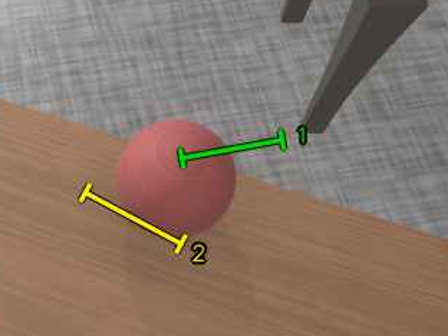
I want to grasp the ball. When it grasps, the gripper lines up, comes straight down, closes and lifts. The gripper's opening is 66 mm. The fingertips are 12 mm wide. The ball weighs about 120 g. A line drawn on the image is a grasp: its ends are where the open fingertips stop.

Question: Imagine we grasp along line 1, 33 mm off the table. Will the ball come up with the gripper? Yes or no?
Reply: No
